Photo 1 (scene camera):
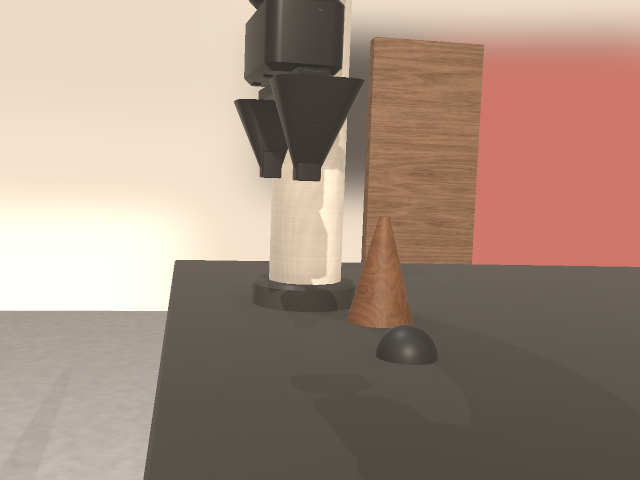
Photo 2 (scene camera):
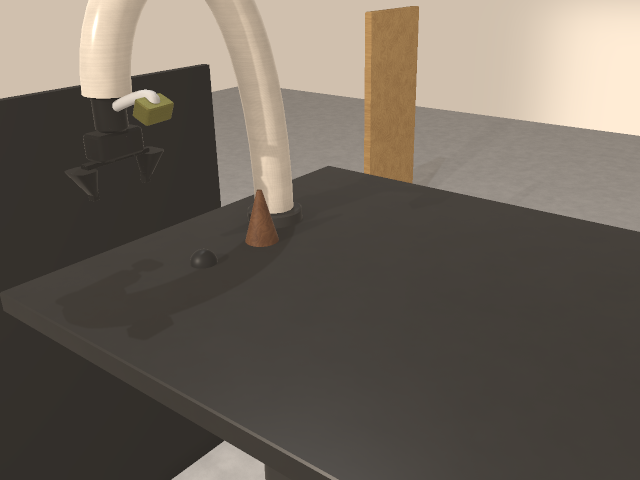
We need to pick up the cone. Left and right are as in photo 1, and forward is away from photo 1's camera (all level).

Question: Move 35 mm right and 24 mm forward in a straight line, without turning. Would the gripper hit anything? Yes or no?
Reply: No
